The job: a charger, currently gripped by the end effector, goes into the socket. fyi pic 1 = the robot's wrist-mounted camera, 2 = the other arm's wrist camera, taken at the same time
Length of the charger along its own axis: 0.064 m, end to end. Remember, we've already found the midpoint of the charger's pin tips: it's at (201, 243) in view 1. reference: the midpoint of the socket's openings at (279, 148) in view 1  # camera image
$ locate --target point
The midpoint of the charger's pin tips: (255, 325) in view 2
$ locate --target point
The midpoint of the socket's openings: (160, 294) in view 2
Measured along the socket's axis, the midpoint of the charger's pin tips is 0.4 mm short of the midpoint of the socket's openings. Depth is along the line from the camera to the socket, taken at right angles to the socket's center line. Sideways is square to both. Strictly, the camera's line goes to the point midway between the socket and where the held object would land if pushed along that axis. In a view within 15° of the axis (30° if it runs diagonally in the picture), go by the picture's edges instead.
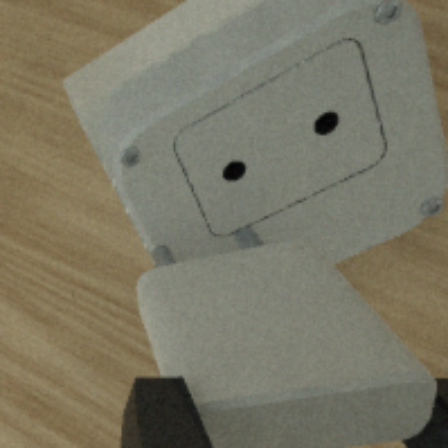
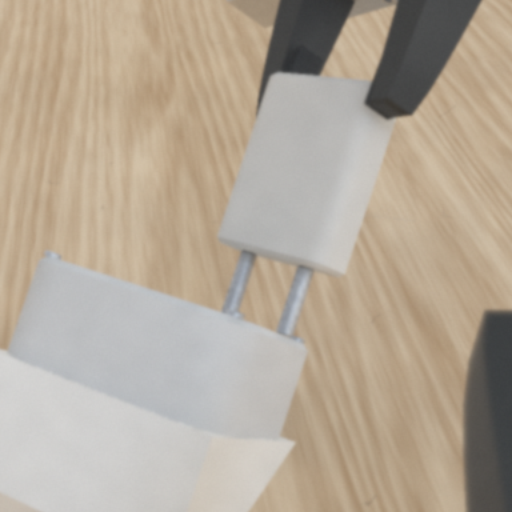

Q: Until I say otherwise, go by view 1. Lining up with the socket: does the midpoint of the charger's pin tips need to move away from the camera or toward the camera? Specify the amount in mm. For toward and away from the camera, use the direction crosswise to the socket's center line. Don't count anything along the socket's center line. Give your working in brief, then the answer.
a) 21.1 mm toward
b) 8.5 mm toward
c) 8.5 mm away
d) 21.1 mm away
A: View 1: tip at (201, 243), socket at (279, 148)
View 2: tip at (255, 325), socket at (160, 294)
Let g be the gap along the axis, d the offset away from view 1's camera, and s the offset to the right in view 1
s ≈ -23.9 mm
In view 1 it looks 4.5 mm out along the axis: 0.51 g + 0.85 d + 0.12 s = 4.5
In view 2 it looks 0.3 mm out along the axis: 1.0 g - 0.02 d - 0.01 s = 0.3
Solving: g = 0.2 mm, d = 8.5 mm
Answer: b
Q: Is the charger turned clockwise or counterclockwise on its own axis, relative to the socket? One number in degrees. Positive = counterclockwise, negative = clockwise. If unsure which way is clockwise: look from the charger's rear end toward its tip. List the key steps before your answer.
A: Across its tip, its midline runs from (151, 254) to (253, 232)
Matched to the socket, that would run from (154, 266) to (251, 219)
So it's rolled about 17° clockwise
Answer: -17
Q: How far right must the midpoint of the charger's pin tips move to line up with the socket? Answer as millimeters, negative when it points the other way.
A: 23.9
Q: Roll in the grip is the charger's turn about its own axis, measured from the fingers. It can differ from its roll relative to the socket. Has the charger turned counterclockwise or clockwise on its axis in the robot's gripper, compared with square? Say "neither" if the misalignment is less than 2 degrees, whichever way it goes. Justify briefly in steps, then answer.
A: Across its tip, its midline runs from (151, 254) to (253, 232)
Square in the fingers, that would run from (152, 241) to (251, 245)
So it's rolled about 17° counterclockwise
Answer: counterclockwise
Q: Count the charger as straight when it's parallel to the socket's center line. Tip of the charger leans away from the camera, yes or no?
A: Yes
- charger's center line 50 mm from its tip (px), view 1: (274, 370)
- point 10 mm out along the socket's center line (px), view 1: (297, 165)
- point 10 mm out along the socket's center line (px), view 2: (173, 257)
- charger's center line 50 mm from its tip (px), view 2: (317, 139)
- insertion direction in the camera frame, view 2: [-0.32, 0.95, -0.04]
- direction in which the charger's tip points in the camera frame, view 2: [-0.32, 0.95, -0.01]
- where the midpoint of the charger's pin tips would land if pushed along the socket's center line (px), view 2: (254, 326)
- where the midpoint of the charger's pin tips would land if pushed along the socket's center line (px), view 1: (201, 242)
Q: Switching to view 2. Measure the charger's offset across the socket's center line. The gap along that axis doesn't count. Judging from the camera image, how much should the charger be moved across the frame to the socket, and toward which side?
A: 25.2 mm toward the left
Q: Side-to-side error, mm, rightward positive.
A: 25.2 mm
